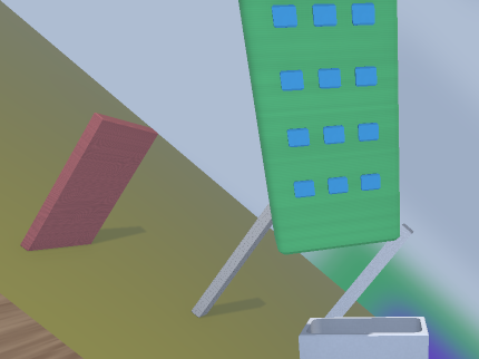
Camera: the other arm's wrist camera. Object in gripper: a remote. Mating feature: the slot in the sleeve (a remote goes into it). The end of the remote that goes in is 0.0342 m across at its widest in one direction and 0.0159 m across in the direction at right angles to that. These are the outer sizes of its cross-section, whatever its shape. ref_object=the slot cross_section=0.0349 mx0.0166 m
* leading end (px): x=337, y=239
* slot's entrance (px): x=365, y=325
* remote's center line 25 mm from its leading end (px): x=329, y=146
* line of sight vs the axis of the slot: 74°
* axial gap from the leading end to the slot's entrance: 27.0 mm
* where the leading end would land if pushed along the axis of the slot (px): x=341, y=329
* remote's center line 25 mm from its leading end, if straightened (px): x=332, y=145
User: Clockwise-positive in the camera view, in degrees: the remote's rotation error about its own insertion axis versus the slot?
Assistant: -17°
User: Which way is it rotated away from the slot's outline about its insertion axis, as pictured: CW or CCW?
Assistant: CCW
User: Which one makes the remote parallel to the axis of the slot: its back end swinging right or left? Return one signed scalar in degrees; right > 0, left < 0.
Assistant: 2
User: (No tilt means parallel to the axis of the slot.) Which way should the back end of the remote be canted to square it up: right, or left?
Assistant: It should be canted right.
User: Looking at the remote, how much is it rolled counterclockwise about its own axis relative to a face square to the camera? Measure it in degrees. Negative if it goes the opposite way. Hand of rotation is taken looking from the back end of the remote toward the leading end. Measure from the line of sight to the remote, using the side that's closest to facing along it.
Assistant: 10
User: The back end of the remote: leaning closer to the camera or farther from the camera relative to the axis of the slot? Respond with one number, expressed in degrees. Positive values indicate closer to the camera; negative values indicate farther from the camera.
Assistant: 14
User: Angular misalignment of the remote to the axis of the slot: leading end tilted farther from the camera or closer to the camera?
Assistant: farther
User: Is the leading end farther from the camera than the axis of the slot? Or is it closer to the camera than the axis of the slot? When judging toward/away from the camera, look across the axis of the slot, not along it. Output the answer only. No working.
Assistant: closer
